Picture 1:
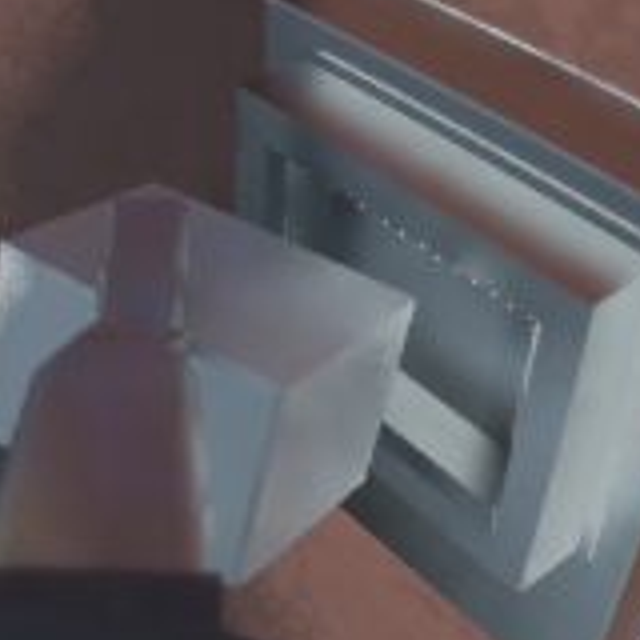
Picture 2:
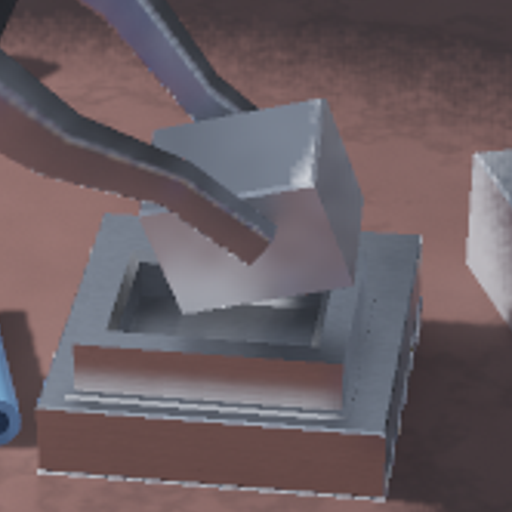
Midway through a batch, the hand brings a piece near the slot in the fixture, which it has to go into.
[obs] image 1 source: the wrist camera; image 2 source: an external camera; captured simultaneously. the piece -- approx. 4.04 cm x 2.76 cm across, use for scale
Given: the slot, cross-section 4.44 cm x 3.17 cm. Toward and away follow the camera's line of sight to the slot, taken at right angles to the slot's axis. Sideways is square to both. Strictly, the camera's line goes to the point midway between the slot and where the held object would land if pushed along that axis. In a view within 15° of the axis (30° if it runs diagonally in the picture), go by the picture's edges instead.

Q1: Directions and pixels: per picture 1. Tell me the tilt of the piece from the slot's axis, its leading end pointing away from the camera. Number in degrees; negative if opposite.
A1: 21
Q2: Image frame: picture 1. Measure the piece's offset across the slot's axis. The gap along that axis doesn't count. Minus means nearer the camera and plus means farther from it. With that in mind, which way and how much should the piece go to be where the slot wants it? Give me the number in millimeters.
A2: -8.3 mm
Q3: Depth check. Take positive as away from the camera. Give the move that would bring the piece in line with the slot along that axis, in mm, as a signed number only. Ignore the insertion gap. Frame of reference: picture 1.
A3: -8.3
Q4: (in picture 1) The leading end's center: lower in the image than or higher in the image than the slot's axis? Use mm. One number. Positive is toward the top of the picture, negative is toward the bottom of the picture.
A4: 8.4
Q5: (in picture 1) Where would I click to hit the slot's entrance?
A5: (380, 337)
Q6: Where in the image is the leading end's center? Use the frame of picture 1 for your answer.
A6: (261, 327)
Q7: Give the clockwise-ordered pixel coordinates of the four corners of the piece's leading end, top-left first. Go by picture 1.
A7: (162, 187), (411, 299), (363, 470), (135, 349)
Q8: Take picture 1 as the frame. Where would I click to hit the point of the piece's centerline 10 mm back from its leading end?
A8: (219, 353)
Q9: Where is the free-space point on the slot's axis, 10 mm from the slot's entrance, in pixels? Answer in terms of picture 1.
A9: (323, 368)
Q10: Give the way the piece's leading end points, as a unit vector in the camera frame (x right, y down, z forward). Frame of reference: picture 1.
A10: [0.63, -0.24, 0.74]
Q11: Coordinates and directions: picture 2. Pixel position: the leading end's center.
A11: (274, 259)
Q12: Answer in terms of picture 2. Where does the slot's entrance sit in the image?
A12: (223, 297)
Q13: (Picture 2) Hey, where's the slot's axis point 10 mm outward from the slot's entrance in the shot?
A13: (222, 258)
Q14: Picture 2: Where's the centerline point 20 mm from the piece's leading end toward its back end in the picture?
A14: (247, 194)
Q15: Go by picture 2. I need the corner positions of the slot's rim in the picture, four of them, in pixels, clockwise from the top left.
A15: (139, 254), (327, 268), (310, 341), (115, 326)
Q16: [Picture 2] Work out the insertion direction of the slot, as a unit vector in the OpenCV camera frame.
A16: [0.01, 0.73, 0.68]
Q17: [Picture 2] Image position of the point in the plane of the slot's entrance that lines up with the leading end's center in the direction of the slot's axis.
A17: (274, 299)
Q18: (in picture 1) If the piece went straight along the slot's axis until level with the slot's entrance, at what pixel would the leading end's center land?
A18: (320, 297)
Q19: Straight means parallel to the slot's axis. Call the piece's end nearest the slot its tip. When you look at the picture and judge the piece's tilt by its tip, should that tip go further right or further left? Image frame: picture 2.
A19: The tip should go further left.
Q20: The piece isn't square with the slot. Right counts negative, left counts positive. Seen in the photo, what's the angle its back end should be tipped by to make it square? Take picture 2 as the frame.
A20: -18°
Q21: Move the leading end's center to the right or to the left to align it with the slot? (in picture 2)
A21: left
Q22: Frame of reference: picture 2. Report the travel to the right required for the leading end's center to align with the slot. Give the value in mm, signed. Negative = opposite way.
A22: -11.8
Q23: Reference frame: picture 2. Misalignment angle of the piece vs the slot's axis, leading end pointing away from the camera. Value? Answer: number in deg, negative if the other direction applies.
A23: 12
